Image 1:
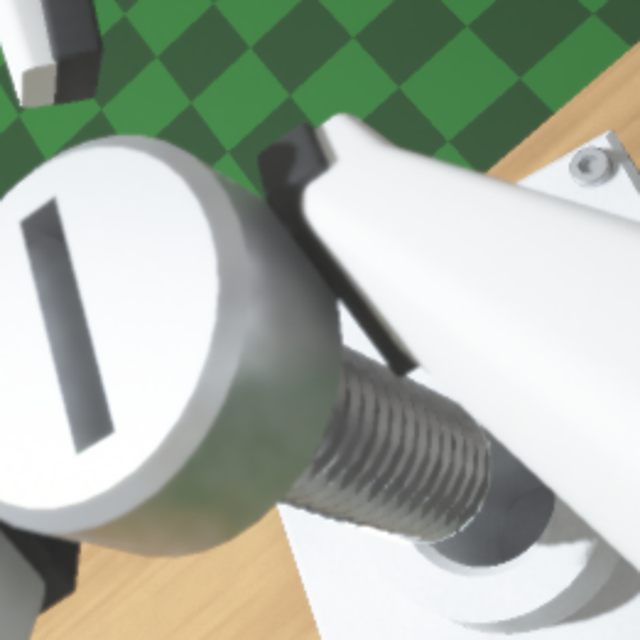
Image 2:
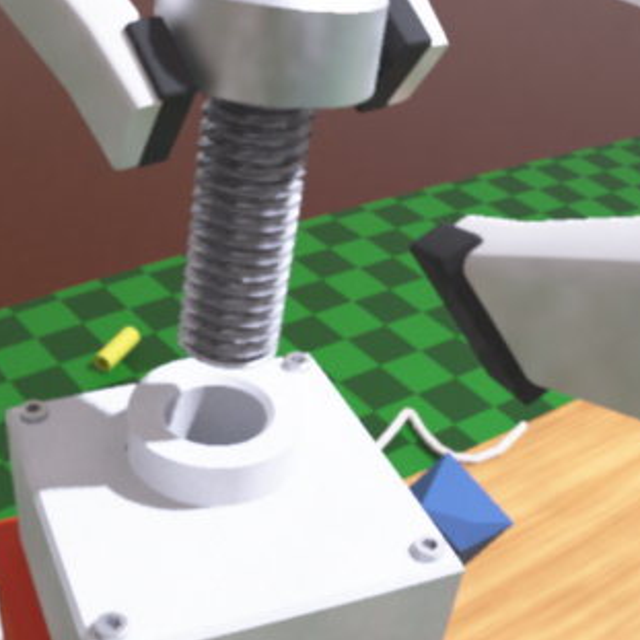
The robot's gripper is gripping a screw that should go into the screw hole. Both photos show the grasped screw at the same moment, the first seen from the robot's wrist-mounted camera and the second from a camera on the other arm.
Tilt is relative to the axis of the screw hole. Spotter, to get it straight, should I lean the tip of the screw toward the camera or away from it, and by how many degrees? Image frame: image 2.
Away from the camera, 2.8°

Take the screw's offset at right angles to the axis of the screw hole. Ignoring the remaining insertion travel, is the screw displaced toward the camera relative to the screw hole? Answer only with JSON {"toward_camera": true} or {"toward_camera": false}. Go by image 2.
{"toward_camera": false}

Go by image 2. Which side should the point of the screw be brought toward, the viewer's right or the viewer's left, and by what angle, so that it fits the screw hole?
The viewer's right, 4.4°

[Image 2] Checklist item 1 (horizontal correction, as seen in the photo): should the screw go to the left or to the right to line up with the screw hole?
Left
